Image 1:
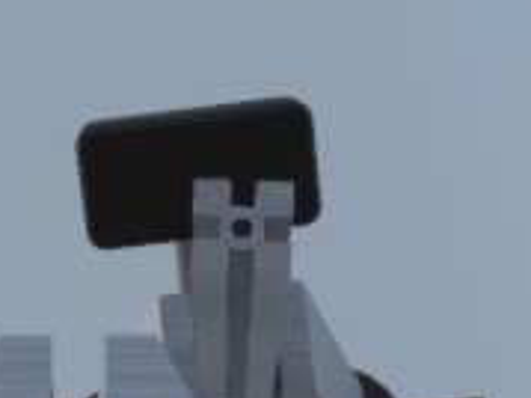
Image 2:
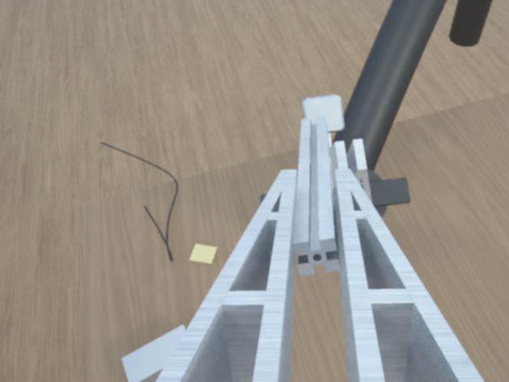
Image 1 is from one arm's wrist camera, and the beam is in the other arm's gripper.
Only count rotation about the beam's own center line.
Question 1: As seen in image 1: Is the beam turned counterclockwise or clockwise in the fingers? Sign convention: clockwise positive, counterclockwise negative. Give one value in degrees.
9
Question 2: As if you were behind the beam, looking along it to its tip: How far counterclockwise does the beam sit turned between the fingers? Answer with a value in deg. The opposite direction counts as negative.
9
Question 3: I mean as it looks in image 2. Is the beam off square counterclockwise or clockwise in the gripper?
counterclockwise
